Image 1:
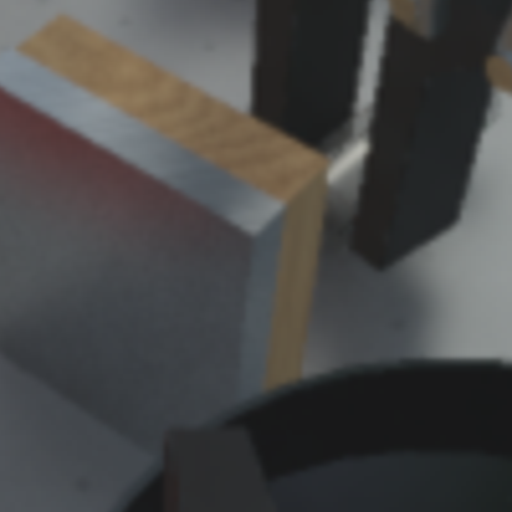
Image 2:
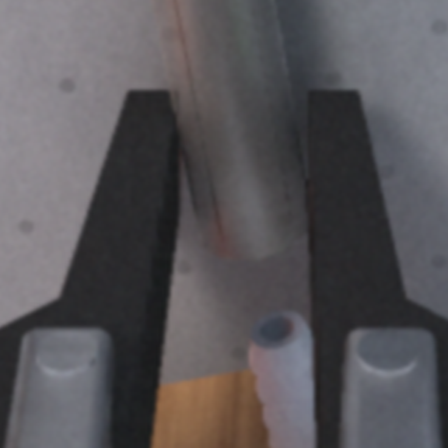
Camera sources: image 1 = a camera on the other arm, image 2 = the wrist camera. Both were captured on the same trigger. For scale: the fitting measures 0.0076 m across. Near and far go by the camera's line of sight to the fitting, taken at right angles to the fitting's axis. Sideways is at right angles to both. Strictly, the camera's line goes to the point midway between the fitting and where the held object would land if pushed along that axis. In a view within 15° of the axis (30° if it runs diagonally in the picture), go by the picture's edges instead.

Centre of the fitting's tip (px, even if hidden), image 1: (275, 232)
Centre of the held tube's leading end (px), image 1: (316, 212)
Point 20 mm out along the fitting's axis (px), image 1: (363, 148)
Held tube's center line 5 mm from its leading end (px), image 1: (339, 192)
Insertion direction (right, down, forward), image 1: [-0.66, 0.44, -0.61]
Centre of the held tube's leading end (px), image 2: (256, 225)
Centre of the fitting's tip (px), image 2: (277, 329)
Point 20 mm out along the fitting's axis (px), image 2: (236, 167)
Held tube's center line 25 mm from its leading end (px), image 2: (216, 17)
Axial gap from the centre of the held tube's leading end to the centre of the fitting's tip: 0.010 m
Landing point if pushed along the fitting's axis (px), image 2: (275, 303)
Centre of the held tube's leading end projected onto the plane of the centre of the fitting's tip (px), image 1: (271, 255)
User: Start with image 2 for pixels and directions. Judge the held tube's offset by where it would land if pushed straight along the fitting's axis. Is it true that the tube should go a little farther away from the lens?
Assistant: No
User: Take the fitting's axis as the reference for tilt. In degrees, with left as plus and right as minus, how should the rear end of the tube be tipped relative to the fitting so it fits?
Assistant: +3°
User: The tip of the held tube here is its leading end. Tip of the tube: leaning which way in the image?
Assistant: Left
